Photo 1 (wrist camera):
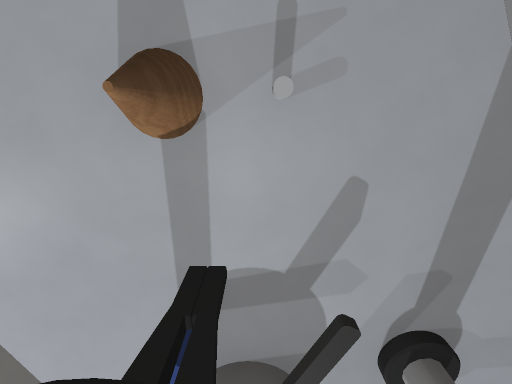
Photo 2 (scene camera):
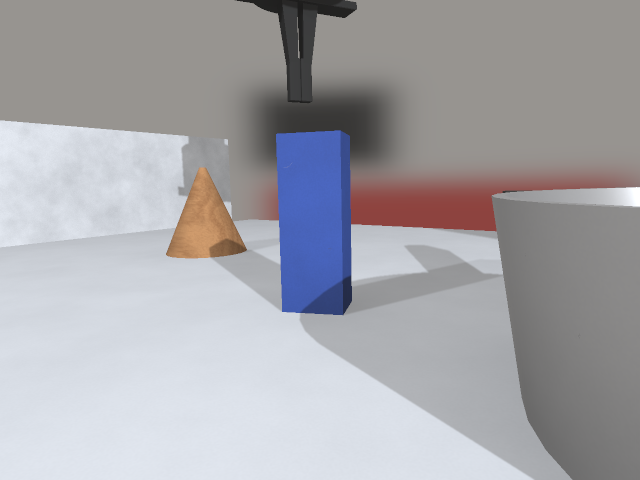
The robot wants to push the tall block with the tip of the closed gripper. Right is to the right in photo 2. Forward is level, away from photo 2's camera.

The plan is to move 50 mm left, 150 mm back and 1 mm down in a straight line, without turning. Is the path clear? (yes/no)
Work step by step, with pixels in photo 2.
Path of the gripper's tip: (300, 101) to (177, 46)
Height above the table: 129 mm to 128 mm
Nothing is in the way.
Answer: yes
